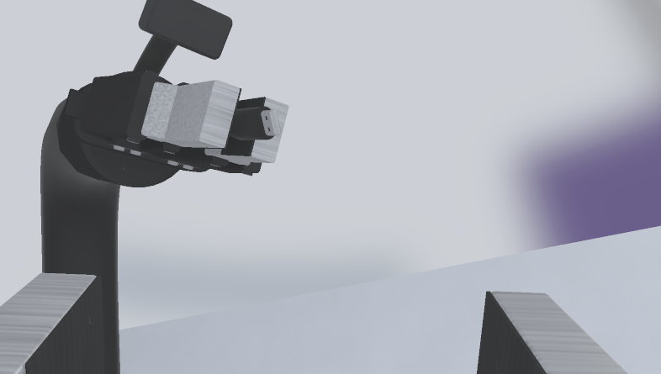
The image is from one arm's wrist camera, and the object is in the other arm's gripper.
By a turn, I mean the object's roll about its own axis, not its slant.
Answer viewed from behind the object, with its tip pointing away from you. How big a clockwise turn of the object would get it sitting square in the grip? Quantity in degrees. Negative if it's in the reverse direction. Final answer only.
-30

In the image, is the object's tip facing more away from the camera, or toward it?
toward
